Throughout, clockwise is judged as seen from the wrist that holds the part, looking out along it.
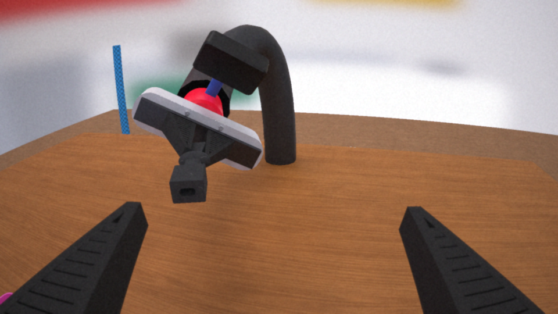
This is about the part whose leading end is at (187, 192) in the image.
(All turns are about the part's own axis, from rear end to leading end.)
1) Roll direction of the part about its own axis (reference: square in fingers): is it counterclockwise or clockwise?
clockwise
